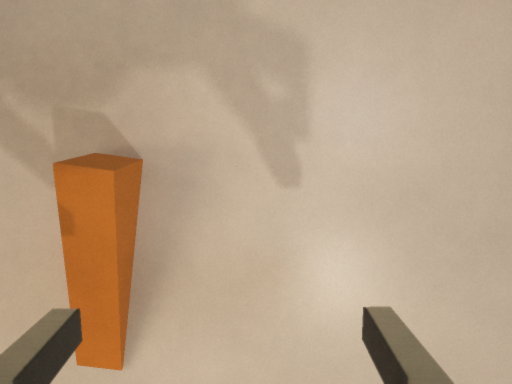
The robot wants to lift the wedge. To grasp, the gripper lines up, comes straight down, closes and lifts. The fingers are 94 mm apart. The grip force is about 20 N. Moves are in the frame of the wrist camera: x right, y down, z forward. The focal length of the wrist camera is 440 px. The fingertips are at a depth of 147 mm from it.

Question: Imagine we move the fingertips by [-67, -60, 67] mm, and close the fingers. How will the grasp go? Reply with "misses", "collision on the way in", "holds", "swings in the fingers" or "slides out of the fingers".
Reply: holds

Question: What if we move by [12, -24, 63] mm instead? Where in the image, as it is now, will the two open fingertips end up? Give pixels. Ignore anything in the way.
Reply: [159, 234] and [355, 234]

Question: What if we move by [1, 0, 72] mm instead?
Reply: [140, 280] and [328, 280]
